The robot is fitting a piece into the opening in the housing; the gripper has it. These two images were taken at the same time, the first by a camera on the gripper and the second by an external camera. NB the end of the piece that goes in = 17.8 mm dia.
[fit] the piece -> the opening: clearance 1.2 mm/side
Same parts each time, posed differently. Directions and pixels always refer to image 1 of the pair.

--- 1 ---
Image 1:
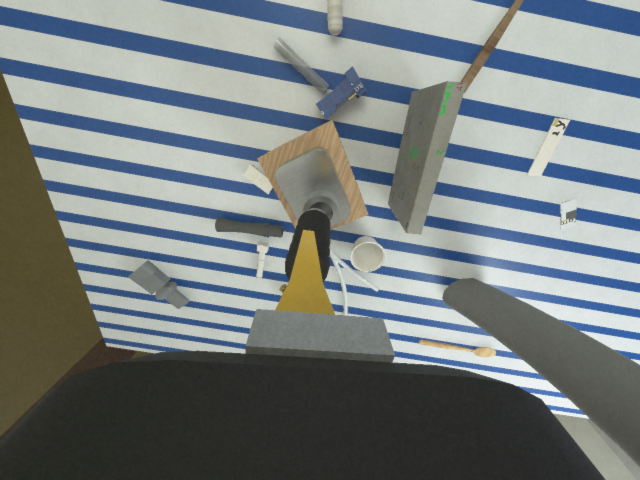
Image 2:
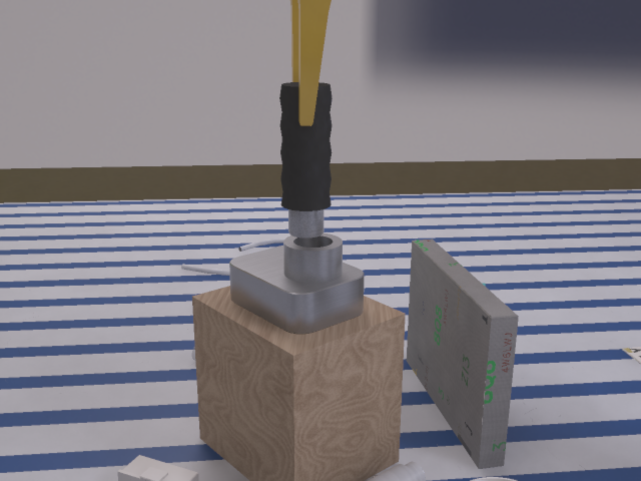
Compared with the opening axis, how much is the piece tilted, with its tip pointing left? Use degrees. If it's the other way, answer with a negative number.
0.0

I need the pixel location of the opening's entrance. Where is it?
(320, 213)

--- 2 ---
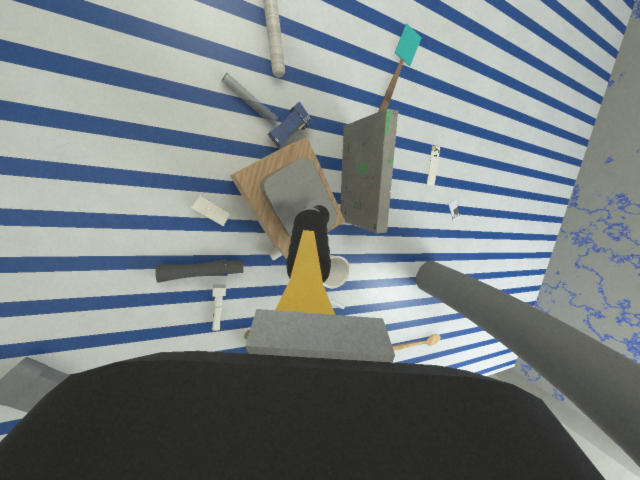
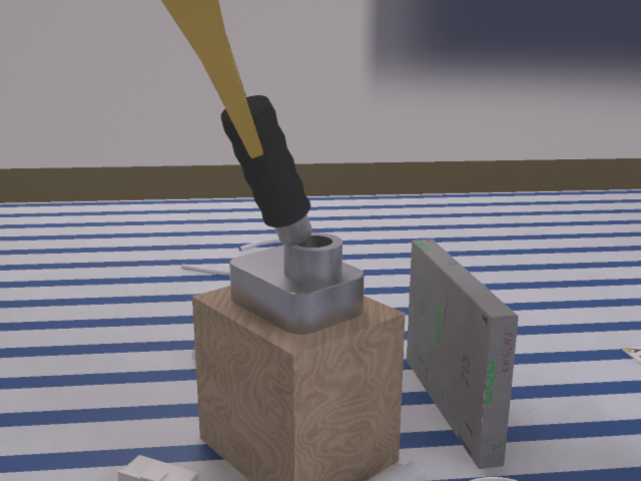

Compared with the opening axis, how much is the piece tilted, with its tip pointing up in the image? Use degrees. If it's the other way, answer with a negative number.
+20.8

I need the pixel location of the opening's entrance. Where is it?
(318, 217)

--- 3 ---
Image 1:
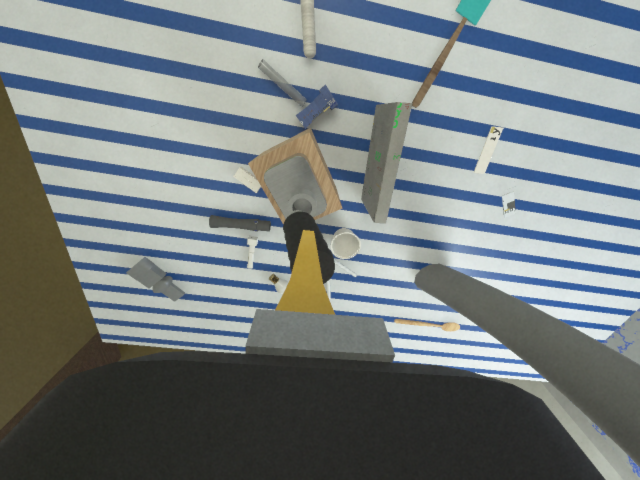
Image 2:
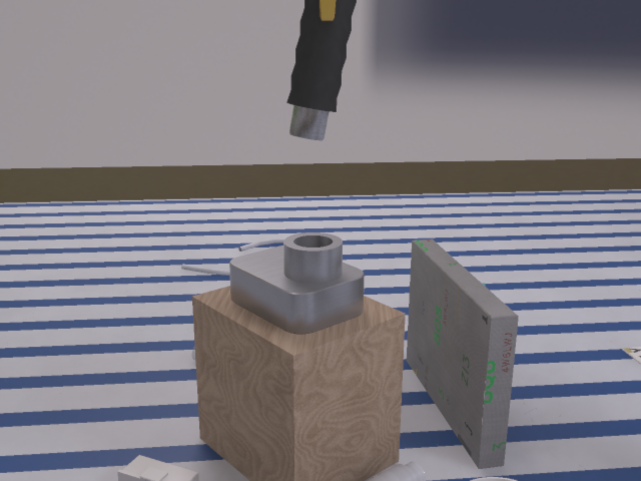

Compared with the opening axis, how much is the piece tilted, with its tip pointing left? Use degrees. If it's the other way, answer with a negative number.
+10.3

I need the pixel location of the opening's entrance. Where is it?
(302, 207)

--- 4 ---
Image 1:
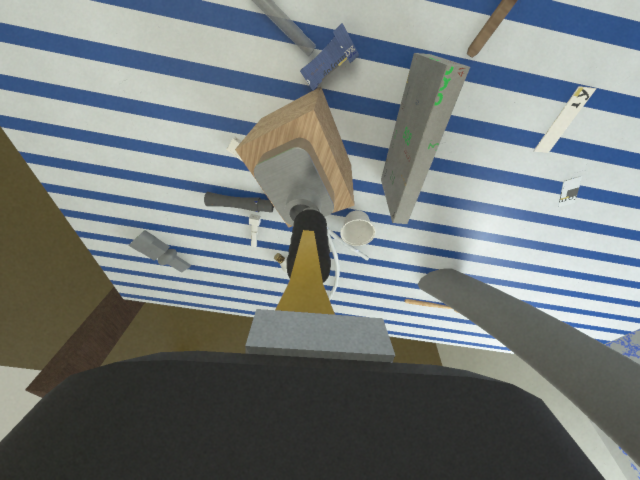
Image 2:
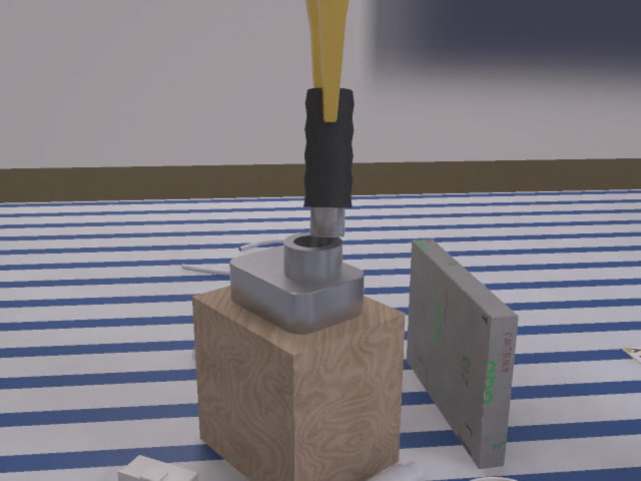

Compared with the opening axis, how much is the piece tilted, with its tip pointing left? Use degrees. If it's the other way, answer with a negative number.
+2.0

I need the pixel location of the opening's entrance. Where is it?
(301, 214)

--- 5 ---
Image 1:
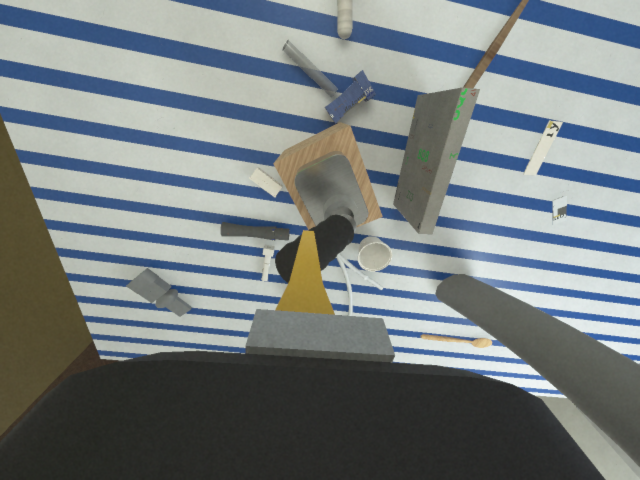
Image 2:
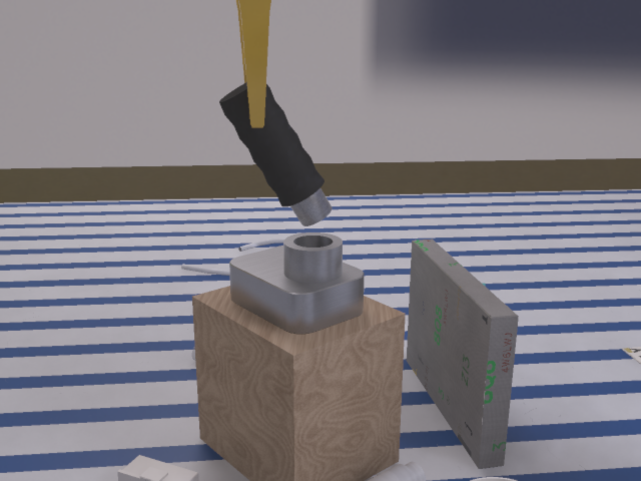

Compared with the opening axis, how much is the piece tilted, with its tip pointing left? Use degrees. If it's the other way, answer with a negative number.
-27.5

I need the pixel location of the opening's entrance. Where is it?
(341, 218)
